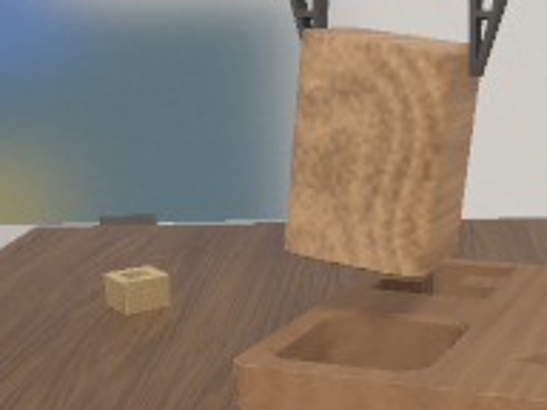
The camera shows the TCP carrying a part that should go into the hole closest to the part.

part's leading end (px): [373, 249]
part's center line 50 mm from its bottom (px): [389, 101]
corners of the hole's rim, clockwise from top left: [264, 354], [332, 308], [470, 321], [421, 371]
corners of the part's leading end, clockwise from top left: [278, 251], [334, 222], [459, 247], [418, 280]
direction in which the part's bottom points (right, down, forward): [-0.12, 0.95, 0.29]
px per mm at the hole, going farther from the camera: 1.0
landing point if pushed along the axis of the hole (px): [374, 318]
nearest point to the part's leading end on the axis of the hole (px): [370, 263]
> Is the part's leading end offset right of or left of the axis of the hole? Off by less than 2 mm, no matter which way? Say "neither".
neither
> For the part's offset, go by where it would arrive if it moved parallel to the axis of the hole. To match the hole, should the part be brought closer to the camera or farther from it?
Closer
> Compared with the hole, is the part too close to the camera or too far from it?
Too far
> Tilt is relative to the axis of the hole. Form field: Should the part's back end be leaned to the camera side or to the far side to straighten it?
The back end should be leaned 3° to the far side.
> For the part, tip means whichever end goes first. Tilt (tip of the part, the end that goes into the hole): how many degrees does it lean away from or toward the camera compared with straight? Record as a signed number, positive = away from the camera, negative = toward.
3°
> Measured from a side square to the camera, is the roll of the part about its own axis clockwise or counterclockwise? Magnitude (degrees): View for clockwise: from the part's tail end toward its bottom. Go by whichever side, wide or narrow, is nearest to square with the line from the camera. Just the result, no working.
clockwise, 19°
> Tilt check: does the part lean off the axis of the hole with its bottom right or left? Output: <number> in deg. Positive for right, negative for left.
-7
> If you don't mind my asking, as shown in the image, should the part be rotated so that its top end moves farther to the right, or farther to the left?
Its top end should move 7° farther to the left.
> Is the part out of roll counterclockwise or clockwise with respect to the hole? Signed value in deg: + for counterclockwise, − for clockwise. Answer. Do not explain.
2
